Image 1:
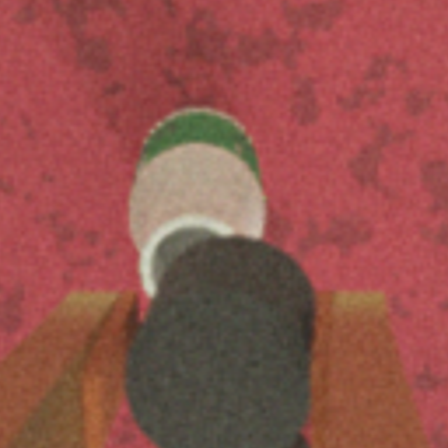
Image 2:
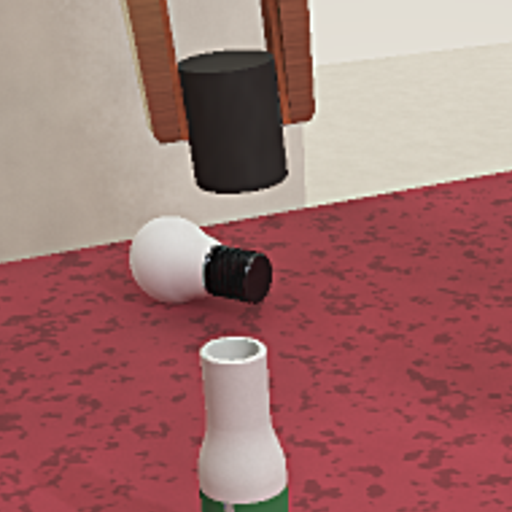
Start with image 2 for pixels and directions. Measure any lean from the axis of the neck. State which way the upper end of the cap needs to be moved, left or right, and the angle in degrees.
Right, 5 degrees

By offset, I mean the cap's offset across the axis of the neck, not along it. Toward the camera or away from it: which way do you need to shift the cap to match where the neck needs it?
Toward

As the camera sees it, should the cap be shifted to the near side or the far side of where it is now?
the near side

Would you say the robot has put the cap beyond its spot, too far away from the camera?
Yes

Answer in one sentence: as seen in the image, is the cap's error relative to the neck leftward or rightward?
Its error is rightward.

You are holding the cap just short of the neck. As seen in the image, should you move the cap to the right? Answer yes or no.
No

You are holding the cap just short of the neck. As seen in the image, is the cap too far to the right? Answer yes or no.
Yes
